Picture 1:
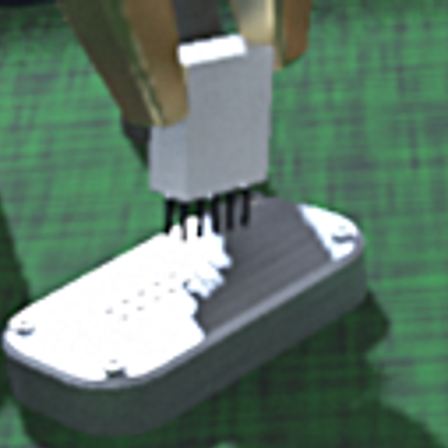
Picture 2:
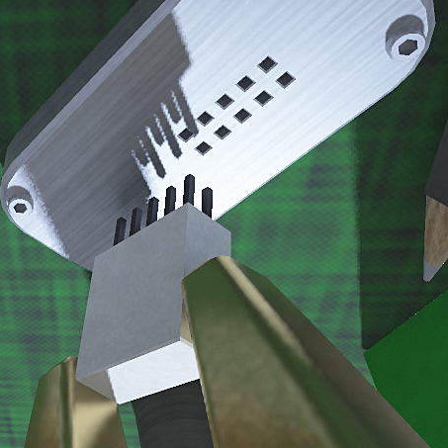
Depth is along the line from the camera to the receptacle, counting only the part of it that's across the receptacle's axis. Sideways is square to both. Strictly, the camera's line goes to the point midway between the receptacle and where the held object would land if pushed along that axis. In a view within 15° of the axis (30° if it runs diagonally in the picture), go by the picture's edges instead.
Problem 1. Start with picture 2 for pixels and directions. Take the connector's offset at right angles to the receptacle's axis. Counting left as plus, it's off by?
12.1 mm

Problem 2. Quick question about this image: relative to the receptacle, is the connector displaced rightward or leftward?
It's displaced leftward.

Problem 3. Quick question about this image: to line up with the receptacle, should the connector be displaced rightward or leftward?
It should be displaced rightward.

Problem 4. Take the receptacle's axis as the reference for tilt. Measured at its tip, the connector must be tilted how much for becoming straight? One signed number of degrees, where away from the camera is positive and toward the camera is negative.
+7°

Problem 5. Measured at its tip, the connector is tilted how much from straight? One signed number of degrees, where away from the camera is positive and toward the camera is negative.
-7°

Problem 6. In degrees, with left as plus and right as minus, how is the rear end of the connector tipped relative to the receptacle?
+10°

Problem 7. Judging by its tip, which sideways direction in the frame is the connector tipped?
Right

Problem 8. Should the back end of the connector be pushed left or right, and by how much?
Right, 10°

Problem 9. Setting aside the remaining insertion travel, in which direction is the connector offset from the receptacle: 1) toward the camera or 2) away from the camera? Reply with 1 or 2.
2

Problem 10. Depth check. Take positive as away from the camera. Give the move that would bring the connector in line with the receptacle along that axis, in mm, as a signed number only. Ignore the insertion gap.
-11.8

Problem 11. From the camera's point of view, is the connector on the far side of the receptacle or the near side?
The far side
